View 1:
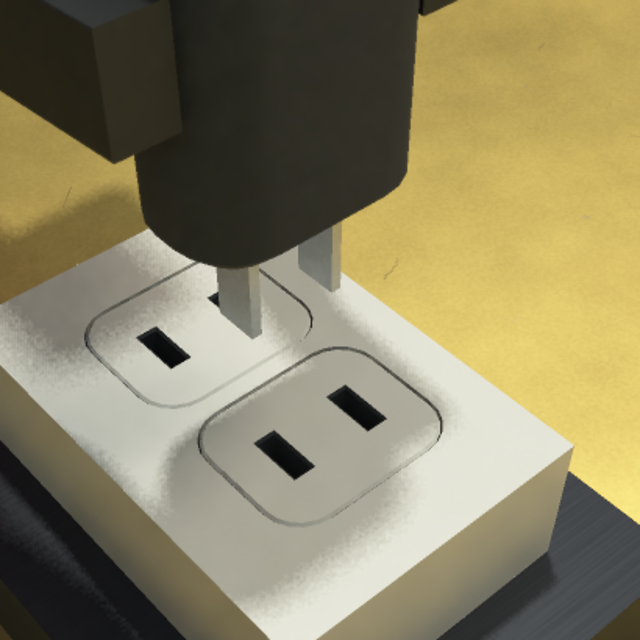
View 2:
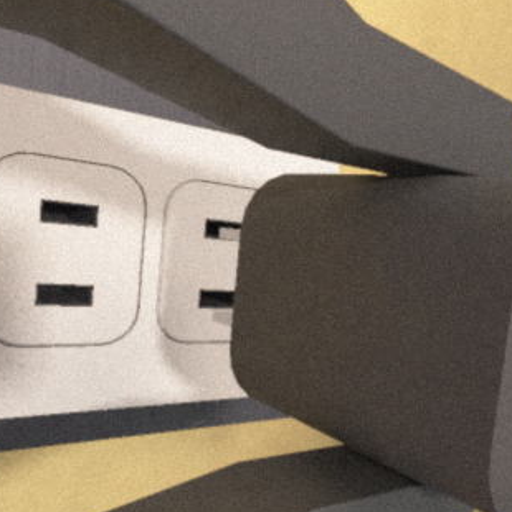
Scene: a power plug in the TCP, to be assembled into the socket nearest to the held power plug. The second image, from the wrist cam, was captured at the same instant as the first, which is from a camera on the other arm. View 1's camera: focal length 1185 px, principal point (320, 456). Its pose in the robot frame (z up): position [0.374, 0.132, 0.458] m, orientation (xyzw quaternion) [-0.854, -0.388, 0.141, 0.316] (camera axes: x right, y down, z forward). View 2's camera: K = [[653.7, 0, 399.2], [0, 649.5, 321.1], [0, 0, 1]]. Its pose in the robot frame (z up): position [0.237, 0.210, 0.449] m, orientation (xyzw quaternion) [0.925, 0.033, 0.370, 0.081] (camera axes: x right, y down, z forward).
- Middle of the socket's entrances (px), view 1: (320, 430)
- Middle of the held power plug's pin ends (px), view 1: (280, 302)
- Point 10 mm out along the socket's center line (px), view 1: (321, 377)
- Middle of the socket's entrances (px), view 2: (223, 265)
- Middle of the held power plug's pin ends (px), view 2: (233, 275)
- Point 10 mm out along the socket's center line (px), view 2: (251, 271)
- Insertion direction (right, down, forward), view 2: [-0.68, -0.18, 0.71]
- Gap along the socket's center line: 17.6 mm
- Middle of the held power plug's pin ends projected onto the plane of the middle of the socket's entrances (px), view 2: (183, 262)
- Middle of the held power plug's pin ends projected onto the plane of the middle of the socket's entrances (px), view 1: (283, 399)
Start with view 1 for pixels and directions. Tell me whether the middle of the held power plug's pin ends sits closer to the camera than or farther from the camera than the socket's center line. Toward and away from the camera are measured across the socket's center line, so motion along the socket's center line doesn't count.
Farther
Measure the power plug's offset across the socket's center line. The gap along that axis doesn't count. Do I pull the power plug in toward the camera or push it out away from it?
Pull it in toward the camera, 5.8 mm.
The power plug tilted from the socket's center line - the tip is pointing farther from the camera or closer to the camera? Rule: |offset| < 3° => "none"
none
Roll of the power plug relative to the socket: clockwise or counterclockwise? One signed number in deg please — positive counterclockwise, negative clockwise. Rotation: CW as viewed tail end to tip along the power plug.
0
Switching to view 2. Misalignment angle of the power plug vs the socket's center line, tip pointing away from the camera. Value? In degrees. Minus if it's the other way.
0
